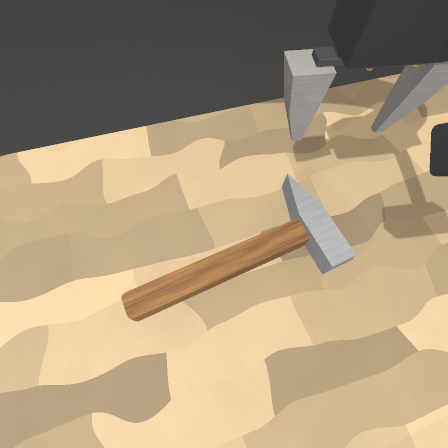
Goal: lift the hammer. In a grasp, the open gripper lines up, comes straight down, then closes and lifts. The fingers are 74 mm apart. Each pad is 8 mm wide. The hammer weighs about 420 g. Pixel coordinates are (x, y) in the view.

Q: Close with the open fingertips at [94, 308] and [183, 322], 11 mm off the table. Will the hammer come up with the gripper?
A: No.
